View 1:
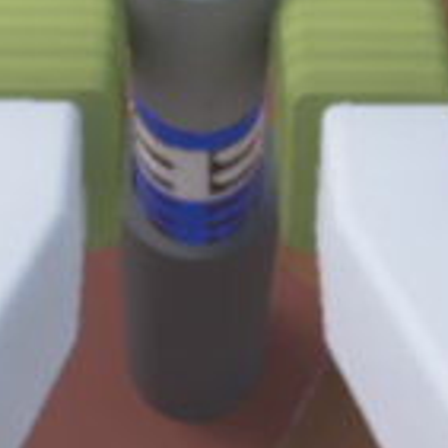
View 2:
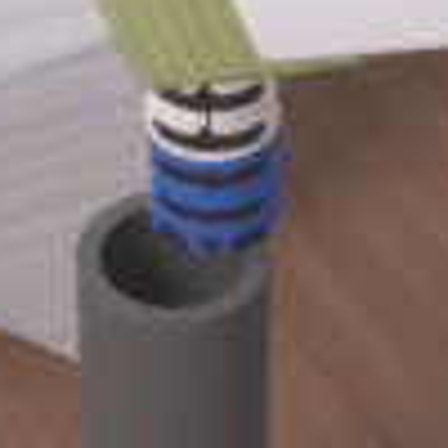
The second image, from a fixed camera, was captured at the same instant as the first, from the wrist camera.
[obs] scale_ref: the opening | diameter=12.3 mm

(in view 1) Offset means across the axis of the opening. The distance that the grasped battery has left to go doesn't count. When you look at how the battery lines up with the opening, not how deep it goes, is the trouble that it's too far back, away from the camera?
No
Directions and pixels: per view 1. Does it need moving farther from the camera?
Yes.
